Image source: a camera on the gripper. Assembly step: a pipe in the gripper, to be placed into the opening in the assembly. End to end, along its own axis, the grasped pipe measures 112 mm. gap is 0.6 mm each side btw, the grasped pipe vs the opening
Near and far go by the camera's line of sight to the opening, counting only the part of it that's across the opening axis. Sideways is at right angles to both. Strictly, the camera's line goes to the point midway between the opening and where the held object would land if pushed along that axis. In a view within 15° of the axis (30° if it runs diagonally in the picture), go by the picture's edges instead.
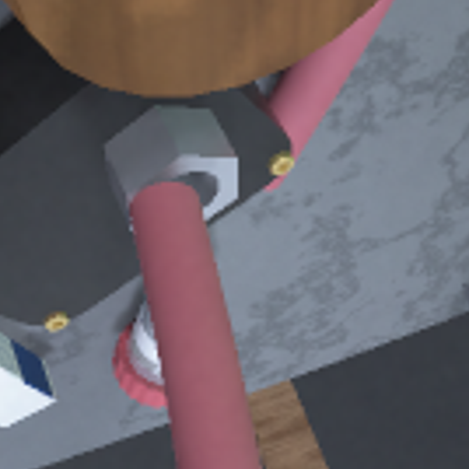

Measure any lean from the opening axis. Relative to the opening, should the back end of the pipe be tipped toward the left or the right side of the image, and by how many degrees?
Toward the right side, 9 degrees
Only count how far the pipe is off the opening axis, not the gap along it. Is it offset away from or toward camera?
Toward
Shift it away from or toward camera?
Away
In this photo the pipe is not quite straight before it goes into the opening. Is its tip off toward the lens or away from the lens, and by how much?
Away from the lens, 7°
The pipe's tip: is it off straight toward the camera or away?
Away, by 7°.
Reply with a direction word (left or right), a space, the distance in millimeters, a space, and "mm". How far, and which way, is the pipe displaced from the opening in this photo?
left 4.3 mm
